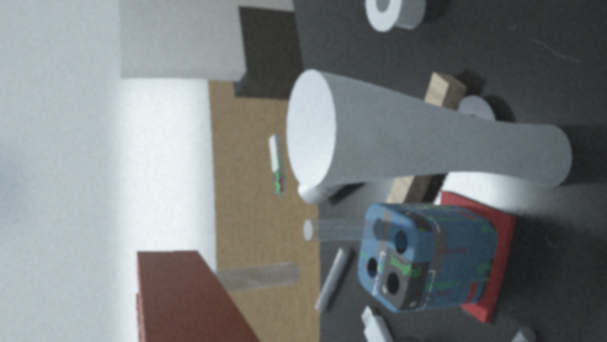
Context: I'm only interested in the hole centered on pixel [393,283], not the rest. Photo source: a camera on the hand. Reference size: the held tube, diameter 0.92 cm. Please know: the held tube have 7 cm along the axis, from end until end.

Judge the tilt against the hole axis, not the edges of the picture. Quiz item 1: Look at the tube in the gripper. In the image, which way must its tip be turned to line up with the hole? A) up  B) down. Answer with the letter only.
B
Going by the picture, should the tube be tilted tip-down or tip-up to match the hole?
tip-down
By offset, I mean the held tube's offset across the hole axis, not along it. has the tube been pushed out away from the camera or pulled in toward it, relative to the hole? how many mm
pushed out away from the camera, 12.3 mm
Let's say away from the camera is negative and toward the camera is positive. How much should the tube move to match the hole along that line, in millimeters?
+12.3 mm
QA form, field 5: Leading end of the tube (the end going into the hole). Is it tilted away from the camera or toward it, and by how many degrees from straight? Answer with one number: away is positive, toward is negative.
20°
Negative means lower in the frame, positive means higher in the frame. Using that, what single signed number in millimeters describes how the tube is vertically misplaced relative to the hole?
+7.1 mm
